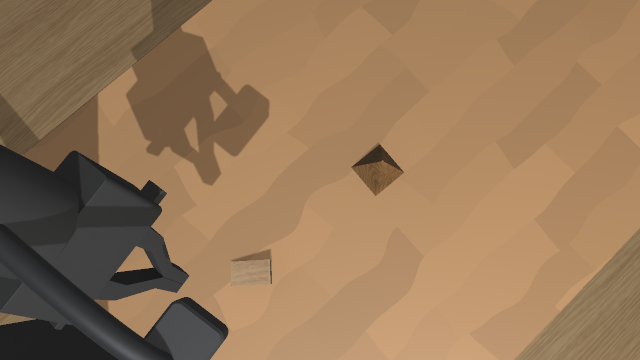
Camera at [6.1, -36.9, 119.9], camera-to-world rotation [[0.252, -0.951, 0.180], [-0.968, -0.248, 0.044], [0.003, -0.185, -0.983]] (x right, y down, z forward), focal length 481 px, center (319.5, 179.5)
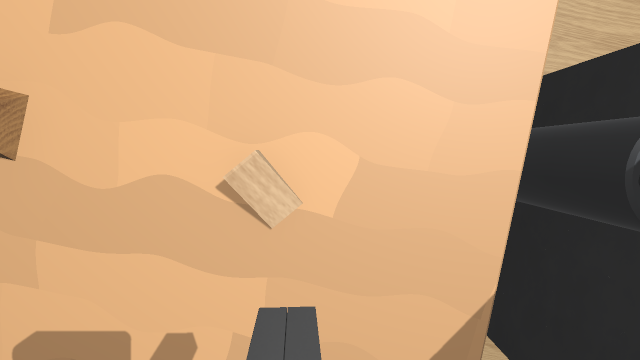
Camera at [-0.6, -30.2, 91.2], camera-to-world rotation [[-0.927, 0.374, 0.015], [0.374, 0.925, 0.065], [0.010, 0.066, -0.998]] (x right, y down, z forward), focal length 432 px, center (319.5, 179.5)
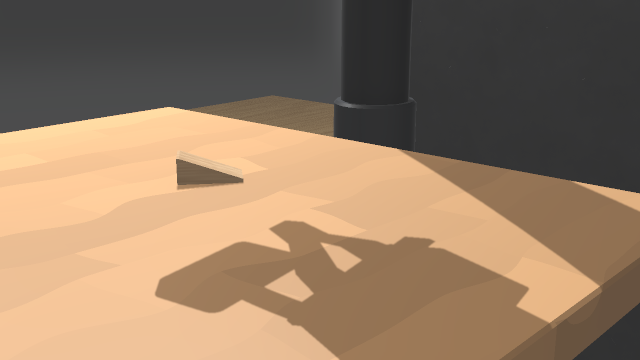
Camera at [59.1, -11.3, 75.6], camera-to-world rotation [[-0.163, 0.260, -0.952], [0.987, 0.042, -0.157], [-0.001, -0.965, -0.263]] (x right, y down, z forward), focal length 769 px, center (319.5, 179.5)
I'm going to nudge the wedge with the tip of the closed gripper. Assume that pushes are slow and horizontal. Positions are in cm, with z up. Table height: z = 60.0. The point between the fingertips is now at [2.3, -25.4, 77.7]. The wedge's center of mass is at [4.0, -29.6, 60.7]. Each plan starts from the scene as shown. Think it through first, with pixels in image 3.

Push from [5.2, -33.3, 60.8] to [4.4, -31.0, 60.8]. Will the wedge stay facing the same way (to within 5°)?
Center of mass: [202, 170]
Path: [150, 170] to [182, 169]
The line of the push goes through the center of mass.
That leaves almost no lever to turn it.
Answer: Yes

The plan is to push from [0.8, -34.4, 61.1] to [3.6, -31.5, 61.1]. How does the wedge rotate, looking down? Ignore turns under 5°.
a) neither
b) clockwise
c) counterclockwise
Center of mass: [202, 170]
Path: [157, 153] to [179, 163]
Looking along the push, its line passes 1.1 cm right of the center of mass.
Pushing on the right turns it counterclockwise.
Answer: c

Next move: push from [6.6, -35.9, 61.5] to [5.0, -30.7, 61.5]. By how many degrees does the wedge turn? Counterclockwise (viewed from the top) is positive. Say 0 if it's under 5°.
Center of mass: [202, 170]
Path: [109, 165] to [184, 163]
Looking along the push, its line passes 0.7 cm right of the center of mass.
Pushing on the right turns it counterclockwise.
Answer: 16

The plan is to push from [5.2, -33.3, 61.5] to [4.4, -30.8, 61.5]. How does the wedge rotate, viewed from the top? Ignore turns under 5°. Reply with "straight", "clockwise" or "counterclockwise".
Center of mass: [202, 170]
Path: [150, 161] to [185, 160]
The line of the push goes through the center of mass.
That leaves almost no lever to turn it.
Answer: straight
